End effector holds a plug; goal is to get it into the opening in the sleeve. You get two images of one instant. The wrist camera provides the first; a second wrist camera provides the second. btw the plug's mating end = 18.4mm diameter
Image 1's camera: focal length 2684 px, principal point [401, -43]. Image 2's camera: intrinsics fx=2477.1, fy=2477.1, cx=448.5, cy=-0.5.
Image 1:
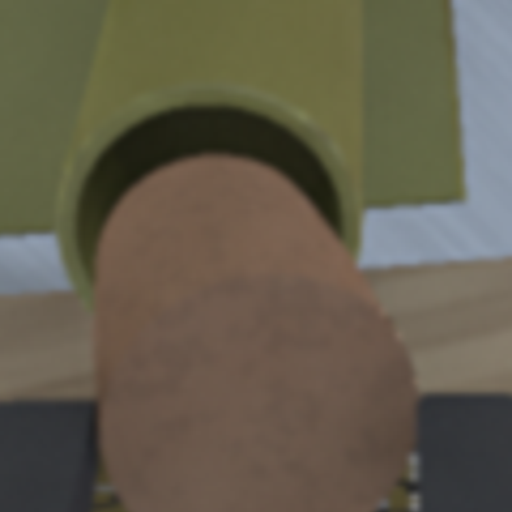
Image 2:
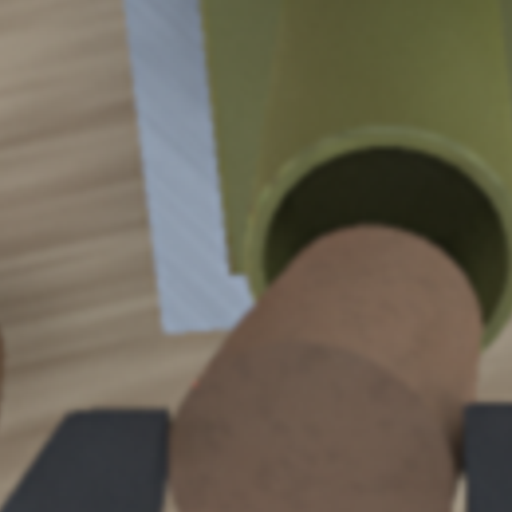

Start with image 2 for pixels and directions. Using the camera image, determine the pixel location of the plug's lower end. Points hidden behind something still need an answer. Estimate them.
[378, 323]
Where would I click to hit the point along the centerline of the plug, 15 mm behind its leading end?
[336, 415]
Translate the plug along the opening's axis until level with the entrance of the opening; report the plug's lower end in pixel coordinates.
[379, 276]
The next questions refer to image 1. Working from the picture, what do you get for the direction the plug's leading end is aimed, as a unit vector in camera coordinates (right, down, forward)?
[-0.20, -0.30, 0.93]
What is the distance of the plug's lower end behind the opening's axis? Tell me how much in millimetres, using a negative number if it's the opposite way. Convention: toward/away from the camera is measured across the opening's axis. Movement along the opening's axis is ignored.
-1.3
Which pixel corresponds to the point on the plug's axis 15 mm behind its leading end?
[241, 358]
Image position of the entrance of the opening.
[209, 229]
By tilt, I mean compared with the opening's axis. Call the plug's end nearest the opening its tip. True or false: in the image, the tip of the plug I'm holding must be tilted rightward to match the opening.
True
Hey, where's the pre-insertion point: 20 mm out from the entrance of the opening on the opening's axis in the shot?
[193, 353]
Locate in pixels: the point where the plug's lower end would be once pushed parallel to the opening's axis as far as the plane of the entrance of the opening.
[216, 212]
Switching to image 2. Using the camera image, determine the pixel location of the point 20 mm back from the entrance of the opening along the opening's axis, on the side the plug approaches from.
[384, 376]
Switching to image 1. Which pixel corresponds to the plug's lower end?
[210, 262]
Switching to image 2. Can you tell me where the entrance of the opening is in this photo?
[386, 261]
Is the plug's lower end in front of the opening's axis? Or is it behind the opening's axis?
Behind
